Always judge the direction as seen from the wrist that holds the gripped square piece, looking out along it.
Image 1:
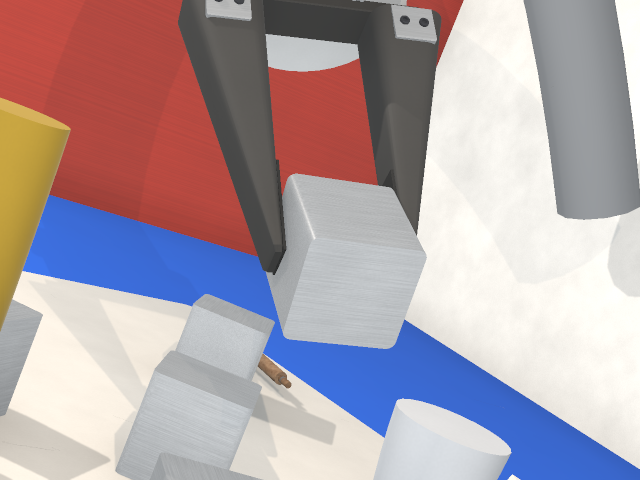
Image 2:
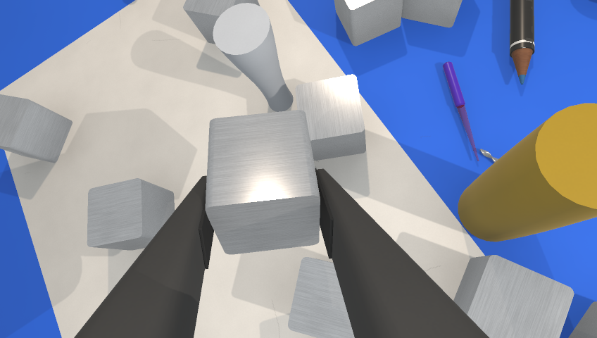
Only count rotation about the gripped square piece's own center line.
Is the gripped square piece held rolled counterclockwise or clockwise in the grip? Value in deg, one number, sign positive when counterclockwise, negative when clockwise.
4
